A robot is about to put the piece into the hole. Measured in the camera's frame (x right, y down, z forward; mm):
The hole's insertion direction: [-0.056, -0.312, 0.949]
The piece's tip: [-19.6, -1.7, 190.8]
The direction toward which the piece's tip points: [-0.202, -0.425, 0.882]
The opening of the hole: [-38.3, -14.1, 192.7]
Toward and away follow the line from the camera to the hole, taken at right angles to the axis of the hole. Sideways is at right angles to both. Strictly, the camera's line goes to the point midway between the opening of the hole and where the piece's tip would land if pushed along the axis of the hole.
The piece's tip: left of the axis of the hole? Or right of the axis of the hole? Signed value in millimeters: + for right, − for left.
21
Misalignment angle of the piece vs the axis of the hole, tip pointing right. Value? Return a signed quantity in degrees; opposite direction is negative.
-10.5
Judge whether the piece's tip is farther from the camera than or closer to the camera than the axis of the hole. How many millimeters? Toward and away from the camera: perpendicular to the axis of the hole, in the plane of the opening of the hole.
farther, 4 mm
